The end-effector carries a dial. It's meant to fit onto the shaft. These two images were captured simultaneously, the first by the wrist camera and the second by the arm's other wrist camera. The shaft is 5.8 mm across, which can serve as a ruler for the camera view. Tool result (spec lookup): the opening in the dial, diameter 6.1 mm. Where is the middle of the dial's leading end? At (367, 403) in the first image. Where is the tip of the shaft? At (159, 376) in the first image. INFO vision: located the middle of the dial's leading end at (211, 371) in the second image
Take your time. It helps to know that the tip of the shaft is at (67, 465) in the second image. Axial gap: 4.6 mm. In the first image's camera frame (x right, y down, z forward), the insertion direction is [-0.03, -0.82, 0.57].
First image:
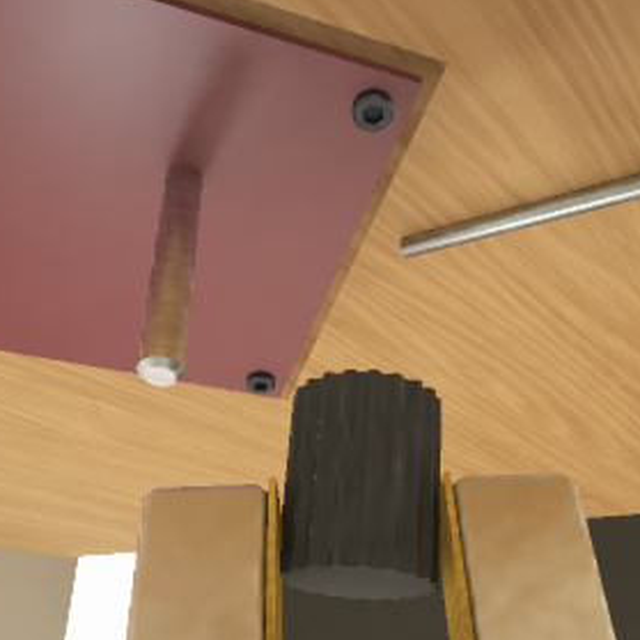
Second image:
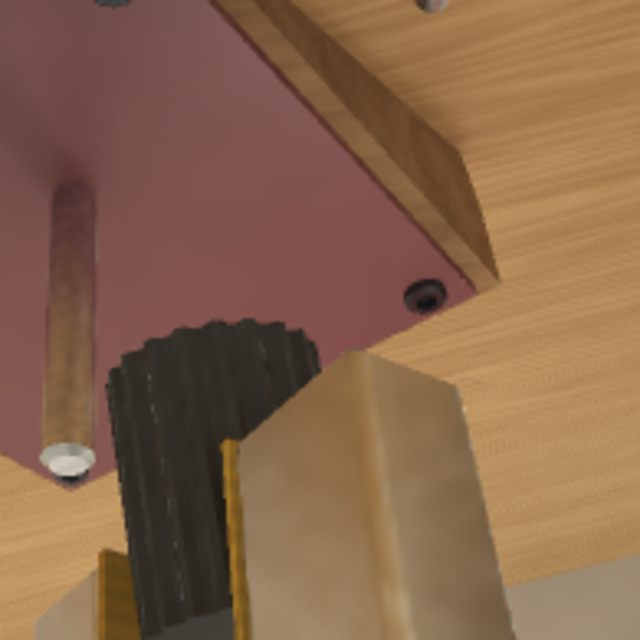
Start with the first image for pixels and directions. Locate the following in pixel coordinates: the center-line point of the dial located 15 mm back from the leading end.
(360, 519)
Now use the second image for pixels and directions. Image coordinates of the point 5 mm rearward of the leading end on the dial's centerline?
(221, 424)
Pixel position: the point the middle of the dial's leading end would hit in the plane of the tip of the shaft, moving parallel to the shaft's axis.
(209, 329)
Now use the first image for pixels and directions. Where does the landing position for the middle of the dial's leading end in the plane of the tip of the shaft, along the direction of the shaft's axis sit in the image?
(365, 374)
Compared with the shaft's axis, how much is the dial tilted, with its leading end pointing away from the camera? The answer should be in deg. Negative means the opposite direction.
-12.2
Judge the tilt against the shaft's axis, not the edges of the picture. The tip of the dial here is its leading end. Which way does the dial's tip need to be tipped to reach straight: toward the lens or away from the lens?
Away from the lens, by 12.2°.
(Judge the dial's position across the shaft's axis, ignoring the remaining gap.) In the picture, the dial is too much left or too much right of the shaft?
Too much right
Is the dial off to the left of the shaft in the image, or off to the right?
It's off to the right.
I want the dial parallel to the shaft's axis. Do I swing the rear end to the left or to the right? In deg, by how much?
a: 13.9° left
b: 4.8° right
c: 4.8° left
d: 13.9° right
b
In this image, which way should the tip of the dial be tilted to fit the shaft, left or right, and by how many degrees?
Left, 4.8 degrees
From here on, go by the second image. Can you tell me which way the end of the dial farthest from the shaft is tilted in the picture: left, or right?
Right
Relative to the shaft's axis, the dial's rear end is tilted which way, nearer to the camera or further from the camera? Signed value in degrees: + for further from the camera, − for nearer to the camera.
11.0
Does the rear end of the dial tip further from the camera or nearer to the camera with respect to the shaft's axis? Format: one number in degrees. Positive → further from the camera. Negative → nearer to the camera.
11.0
